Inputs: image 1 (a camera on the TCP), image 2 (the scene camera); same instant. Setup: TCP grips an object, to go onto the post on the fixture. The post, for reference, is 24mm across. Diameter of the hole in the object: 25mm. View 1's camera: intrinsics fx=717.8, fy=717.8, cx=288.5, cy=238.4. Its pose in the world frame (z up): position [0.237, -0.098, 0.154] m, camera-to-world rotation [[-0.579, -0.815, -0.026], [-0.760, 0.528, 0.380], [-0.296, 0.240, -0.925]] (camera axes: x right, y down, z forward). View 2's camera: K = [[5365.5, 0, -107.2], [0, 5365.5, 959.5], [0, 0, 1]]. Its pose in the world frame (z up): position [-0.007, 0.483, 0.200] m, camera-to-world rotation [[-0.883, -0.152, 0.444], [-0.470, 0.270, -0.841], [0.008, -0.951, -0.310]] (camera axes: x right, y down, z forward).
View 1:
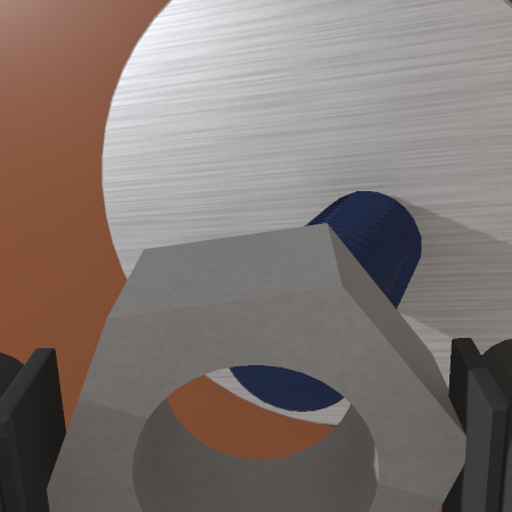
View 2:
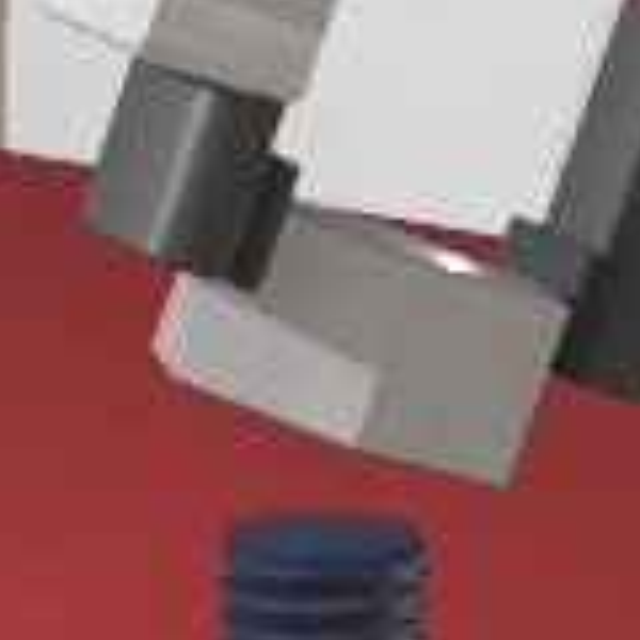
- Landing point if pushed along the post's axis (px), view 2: (322,531)
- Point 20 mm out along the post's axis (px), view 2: (329,353)
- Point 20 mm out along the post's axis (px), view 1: (240,403)
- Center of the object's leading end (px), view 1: (260,376)
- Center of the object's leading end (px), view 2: (326,416)
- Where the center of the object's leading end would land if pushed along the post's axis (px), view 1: (289,339)
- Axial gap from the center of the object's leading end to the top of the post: 12.9 mm
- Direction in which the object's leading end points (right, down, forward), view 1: [-0.02, -0.31, 0.95]
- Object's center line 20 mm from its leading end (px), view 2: (387,243)
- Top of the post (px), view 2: (323,532)
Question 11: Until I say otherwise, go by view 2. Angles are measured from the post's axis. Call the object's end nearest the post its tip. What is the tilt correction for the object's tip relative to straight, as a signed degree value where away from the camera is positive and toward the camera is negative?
+6°
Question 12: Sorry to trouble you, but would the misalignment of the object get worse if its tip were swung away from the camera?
No
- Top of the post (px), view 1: (289,341)
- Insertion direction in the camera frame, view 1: [0.30, -0.24, 0.92]
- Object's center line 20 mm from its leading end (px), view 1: (256,472)
